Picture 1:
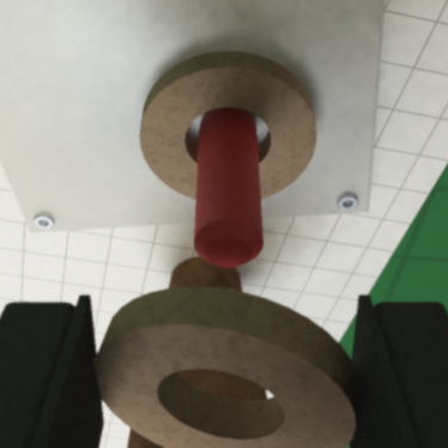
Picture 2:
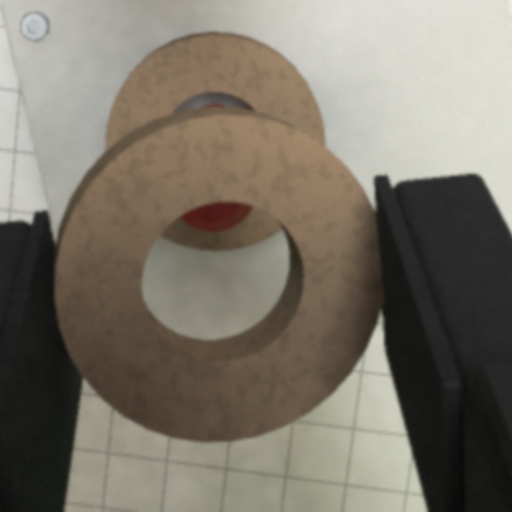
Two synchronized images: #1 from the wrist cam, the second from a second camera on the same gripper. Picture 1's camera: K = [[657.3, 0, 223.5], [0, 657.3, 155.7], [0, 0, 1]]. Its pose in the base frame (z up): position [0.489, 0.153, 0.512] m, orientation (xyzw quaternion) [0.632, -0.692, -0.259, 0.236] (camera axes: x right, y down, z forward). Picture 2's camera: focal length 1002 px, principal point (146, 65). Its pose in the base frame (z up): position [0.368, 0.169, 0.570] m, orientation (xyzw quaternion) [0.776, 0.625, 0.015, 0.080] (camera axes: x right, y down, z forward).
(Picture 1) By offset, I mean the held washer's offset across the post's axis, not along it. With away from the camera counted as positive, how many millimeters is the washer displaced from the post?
-2.0 mm
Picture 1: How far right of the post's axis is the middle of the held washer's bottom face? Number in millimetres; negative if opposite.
-0.1
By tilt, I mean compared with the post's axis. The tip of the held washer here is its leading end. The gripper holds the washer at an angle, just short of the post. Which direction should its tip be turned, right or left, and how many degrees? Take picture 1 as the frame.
Left, 12 degrees
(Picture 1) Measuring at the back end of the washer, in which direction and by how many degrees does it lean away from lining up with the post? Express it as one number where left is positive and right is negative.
+12°
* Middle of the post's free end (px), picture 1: (228, 252)
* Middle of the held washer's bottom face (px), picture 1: (228, 366)
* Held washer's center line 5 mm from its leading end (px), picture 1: (221, 398)
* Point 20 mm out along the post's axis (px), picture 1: (229, 356)
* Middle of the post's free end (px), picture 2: (212, 193)
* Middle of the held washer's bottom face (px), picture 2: (213, 264)
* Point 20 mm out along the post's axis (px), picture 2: (210, 239)
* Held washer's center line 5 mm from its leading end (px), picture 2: (222, 278)
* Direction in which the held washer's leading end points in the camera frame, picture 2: [-0.12, -0.12, 0.99]
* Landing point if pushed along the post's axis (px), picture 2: (215, 207)
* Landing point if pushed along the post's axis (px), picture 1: (228, 244)
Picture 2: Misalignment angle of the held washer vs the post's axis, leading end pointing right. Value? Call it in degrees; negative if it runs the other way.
-11
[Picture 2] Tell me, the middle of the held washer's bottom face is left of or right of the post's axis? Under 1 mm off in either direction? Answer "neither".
neither
